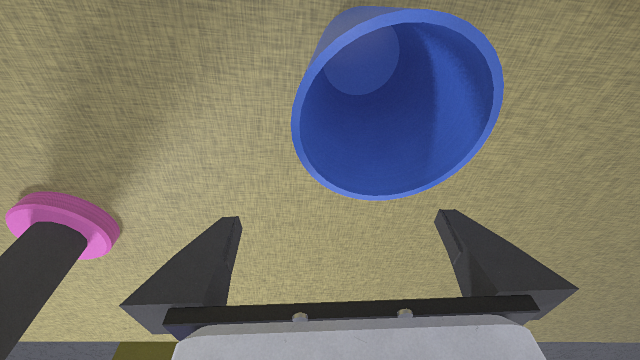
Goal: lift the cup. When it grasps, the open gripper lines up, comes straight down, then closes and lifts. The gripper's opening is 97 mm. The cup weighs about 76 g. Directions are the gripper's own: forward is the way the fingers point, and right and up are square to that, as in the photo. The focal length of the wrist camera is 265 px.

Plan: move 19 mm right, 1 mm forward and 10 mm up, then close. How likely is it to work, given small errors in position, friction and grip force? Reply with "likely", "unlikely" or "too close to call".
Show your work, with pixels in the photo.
Open fingertips: (277, 205) and (480, 198)
Their height above the table: 105 mm
Way in: clear.
Between the pads: nothing. They close 8 mm short of it.
Answer: unlikely

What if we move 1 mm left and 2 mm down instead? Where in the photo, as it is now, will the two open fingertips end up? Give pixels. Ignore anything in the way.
(238, 224) and (432, 217)

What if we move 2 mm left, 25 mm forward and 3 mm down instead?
(246, 191) and (415, 186)
